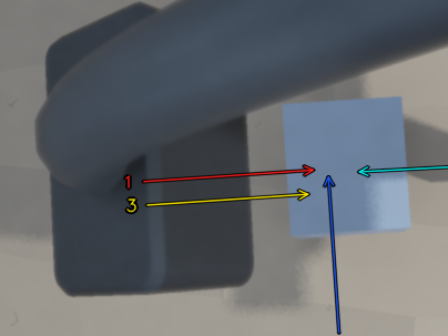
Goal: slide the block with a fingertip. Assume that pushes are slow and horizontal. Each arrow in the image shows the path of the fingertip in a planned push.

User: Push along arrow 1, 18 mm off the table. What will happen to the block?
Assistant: It slides along with almost no turn.
